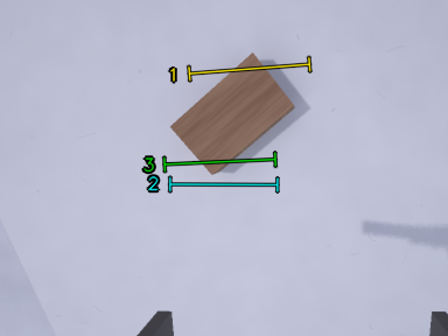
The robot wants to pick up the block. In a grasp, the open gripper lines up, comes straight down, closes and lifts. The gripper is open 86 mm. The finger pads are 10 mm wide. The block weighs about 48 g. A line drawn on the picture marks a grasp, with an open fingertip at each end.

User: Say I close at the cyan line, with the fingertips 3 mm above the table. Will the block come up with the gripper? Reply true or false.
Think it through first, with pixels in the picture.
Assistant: Open fingertips: [170, 184] and [277, 184]
Way in: clear.
Between the pads: nothing. They close 5 mm to the side of it.
Answer: false
